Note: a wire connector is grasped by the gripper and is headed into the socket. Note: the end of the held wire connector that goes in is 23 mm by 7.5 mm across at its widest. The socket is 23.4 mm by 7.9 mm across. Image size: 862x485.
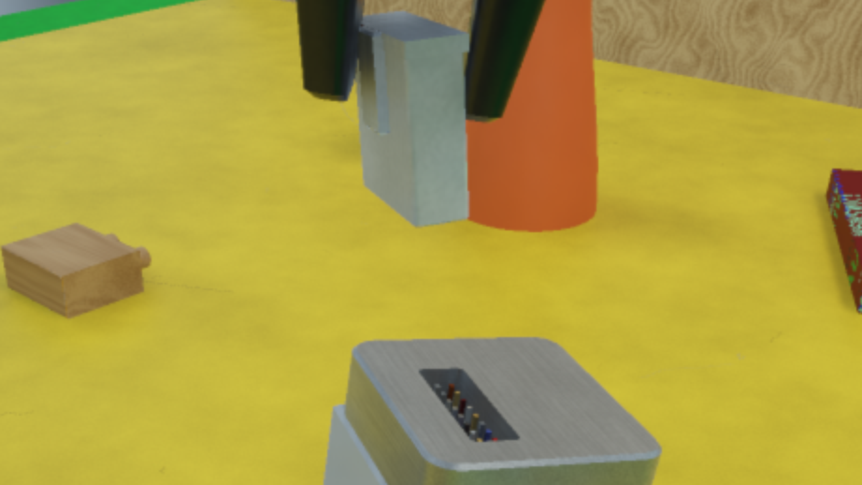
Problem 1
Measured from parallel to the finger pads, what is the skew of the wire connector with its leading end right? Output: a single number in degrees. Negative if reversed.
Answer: +11.5
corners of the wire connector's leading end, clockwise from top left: (362, 186), (412, 178), (470, 219), (414, 229)
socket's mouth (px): (467, 402)
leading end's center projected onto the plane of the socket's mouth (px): (383, 407)
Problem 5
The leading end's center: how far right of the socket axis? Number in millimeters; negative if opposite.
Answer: -12
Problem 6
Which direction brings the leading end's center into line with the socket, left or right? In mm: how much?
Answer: right, 12 mm
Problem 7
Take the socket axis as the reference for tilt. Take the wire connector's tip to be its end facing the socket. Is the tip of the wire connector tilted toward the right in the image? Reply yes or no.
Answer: yes
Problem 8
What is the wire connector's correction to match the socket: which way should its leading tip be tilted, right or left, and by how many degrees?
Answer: Left, 11.6 degrees
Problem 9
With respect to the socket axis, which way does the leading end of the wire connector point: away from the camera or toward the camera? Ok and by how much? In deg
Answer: toward, 0.4°
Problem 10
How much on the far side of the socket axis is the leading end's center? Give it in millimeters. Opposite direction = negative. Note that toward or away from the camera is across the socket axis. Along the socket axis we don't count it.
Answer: -6
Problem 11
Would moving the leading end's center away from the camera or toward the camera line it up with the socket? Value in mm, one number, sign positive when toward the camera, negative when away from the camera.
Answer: -6
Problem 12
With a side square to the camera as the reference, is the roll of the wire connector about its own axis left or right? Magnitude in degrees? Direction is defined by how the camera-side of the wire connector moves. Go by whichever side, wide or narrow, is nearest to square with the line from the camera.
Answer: right, 18.0°
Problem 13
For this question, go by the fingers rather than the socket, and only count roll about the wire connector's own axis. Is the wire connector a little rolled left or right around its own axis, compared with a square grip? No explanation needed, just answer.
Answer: right
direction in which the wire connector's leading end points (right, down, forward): [0.08, 0.86, 0.50]
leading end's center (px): (413, 201)
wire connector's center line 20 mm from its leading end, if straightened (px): (436, 46)
